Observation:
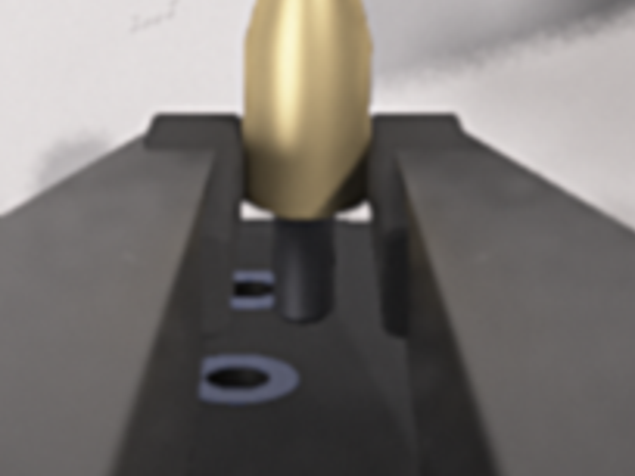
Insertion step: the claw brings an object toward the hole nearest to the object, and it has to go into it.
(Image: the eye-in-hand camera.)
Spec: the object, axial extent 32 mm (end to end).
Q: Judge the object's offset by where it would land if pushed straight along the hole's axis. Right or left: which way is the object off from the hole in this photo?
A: It's off to the right.
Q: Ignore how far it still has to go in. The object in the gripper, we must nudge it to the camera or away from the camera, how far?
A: Away from the camera, 1.1 mm.
